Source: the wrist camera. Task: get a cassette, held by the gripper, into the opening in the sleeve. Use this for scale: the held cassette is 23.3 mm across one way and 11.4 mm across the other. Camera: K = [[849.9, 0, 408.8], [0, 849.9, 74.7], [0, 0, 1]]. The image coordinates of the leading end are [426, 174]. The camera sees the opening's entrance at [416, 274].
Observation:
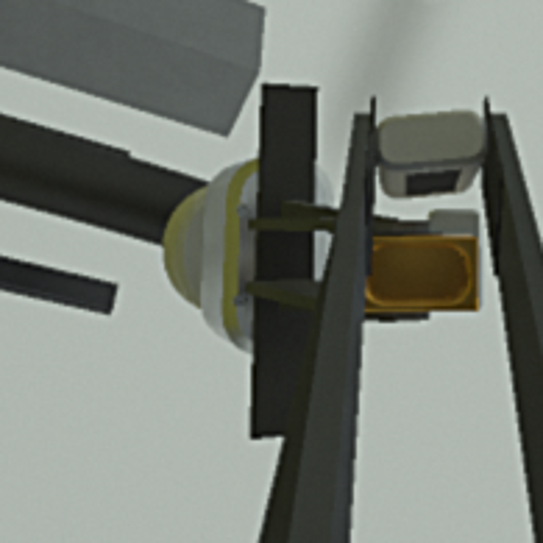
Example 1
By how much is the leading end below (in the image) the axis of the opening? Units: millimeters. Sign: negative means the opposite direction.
-24
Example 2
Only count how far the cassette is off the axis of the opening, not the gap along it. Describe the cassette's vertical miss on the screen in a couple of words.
Too far up
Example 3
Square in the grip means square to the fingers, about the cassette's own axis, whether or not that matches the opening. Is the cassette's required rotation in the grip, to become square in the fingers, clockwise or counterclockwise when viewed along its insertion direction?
Clockwise
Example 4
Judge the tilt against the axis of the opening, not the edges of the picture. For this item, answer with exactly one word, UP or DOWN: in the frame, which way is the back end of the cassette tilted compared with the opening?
UP
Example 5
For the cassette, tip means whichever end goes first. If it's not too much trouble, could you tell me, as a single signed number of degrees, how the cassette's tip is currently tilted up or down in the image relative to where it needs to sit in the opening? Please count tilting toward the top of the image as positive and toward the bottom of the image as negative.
-7°
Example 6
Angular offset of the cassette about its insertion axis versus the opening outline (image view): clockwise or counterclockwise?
counterclockwise
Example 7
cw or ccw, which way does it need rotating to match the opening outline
cw
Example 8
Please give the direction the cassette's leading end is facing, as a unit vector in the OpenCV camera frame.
[-0.01, 0.29, 0.96]
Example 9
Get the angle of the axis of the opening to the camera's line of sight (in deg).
3°
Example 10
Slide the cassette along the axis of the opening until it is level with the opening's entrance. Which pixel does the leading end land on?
[426, 174]
